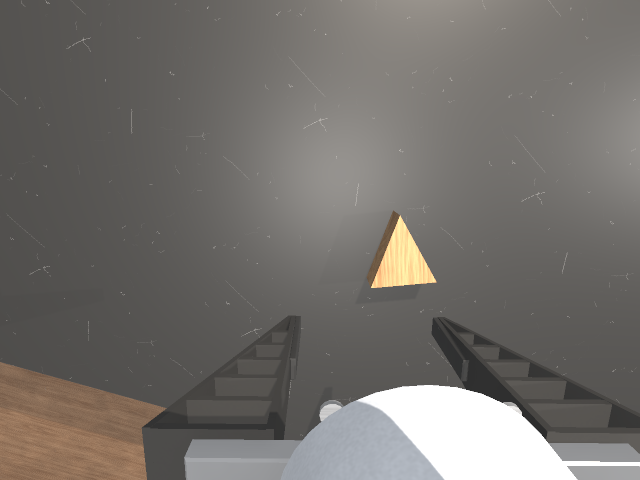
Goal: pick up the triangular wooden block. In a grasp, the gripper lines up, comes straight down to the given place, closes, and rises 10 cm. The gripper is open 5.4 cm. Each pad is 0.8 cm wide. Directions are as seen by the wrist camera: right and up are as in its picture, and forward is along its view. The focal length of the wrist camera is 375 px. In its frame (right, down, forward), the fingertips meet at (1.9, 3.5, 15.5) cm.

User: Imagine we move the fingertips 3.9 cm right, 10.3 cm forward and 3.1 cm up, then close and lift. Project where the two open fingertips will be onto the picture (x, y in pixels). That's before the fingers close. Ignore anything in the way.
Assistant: (365, 245) and (444, 246)

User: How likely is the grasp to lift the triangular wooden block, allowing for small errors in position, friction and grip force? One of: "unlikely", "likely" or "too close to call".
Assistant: likely

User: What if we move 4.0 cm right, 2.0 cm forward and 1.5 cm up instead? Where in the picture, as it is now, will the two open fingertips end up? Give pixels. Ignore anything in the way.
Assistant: (388, 282) and (504, 283)

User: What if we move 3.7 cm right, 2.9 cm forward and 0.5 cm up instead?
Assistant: (378, 300) and (489, 301)

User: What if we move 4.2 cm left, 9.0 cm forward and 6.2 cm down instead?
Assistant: (242, 388) and (325, 389)

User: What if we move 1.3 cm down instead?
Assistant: (301, 356) and (432, 358)
